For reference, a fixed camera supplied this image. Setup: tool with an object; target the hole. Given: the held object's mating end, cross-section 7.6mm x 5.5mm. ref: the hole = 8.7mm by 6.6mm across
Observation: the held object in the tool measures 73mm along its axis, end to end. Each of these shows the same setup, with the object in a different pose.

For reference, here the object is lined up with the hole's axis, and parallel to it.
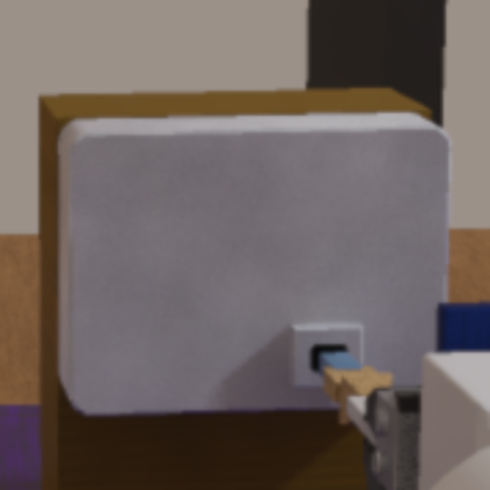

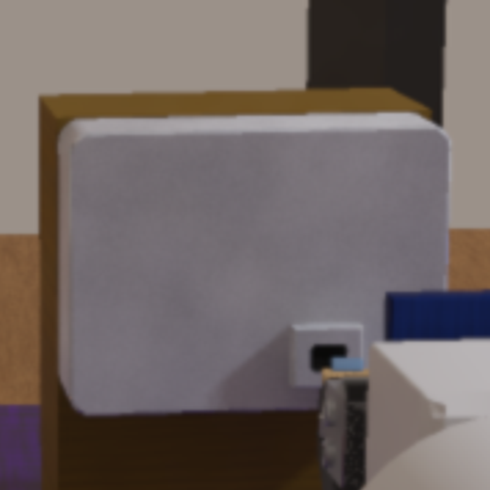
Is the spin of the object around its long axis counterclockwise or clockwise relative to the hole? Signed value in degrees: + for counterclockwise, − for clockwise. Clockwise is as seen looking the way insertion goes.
0
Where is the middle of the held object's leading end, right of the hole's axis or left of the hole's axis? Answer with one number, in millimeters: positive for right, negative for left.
2
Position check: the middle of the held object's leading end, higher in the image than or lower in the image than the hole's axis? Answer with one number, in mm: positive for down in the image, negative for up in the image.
0
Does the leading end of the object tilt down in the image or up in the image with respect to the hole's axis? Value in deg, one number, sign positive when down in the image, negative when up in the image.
3
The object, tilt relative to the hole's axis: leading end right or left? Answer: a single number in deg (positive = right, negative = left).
12
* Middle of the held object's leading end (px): [347, 368]

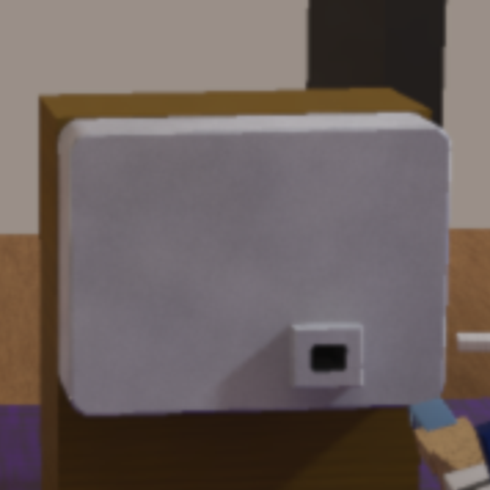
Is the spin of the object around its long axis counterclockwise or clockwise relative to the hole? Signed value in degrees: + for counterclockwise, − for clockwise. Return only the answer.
15
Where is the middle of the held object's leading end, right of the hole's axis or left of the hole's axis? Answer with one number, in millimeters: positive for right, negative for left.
9
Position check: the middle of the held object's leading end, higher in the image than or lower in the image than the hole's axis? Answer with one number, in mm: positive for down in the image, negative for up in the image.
-2
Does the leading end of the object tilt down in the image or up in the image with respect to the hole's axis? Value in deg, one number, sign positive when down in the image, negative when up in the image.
-4
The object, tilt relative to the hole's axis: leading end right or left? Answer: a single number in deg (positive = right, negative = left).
1
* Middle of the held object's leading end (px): [426, 412]

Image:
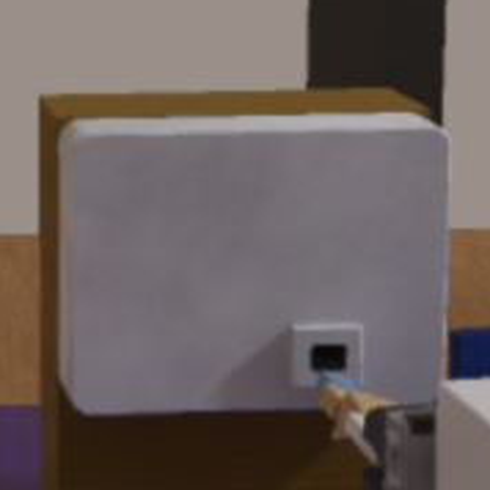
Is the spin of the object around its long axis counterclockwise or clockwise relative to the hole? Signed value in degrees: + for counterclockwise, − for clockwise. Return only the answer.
-17
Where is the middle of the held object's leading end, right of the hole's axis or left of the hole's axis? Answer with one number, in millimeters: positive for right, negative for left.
-3
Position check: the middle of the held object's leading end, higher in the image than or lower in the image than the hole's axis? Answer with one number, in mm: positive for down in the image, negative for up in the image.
2
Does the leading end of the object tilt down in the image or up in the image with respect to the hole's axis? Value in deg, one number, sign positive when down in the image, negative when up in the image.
0
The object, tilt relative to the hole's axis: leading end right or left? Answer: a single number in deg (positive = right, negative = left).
0
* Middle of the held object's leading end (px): [331, 384]

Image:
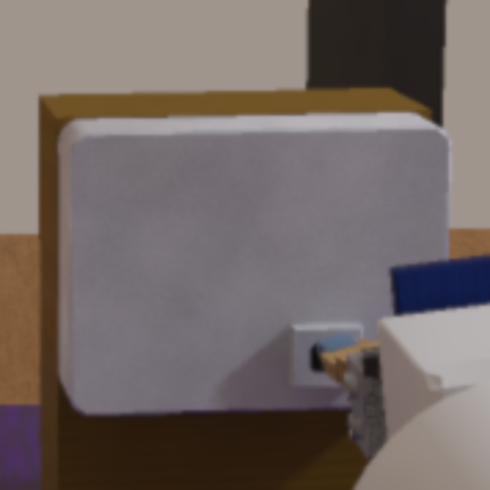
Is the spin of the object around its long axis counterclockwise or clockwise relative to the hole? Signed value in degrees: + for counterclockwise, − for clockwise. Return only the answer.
17
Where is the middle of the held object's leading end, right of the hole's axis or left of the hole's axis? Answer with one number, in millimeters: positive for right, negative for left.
0
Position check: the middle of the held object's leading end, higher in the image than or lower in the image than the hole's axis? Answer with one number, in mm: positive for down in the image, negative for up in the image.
-4
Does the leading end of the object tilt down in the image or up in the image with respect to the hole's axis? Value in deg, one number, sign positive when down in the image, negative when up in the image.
4
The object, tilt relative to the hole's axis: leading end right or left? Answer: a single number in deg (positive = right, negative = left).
0
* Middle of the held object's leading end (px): [332, 346]

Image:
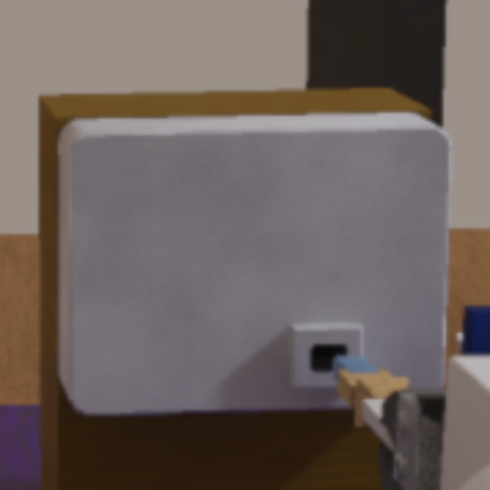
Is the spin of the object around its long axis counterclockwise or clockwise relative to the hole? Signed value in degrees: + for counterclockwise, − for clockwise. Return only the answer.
-2
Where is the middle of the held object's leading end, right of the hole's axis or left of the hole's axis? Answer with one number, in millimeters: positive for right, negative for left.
3
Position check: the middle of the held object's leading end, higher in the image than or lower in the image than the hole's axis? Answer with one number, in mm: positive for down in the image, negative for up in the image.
0
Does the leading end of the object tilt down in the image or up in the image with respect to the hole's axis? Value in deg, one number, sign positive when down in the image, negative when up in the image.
0
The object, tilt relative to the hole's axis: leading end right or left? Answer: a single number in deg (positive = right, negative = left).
0
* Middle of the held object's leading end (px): [348, 367]

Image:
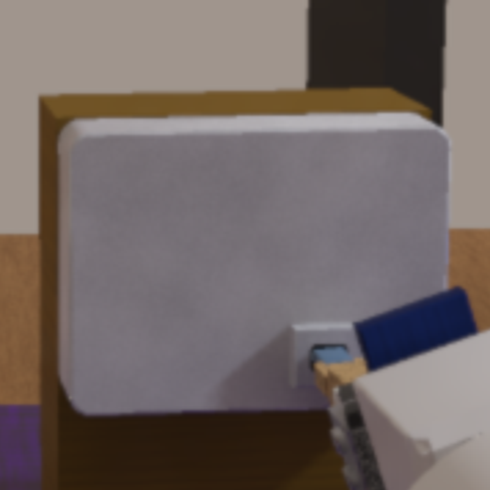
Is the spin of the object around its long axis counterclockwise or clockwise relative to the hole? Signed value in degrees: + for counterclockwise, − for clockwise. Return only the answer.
5
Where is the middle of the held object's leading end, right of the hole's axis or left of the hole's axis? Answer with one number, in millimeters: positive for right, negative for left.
0
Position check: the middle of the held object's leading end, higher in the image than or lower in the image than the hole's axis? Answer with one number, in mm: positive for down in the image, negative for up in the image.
0
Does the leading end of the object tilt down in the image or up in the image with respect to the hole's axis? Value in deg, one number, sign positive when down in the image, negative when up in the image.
2
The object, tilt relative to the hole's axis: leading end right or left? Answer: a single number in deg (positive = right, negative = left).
2
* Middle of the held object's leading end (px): [328, 359]

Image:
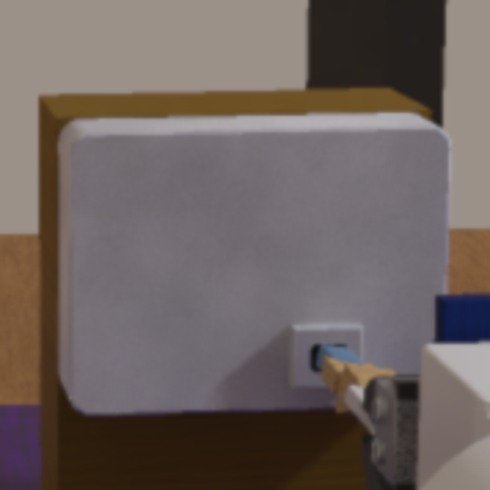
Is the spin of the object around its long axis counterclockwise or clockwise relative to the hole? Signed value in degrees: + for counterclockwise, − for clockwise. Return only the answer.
-10
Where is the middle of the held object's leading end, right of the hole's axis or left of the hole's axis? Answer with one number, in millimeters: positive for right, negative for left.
0
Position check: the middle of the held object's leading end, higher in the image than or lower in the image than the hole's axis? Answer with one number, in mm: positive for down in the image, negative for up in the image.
-1
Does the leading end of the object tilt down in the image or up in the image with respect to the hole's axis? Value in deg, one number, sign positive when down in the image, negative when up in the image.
0
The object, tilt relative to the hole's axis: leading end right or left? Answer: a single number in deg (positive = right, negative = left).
0
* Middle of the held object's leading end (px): [333, 357]
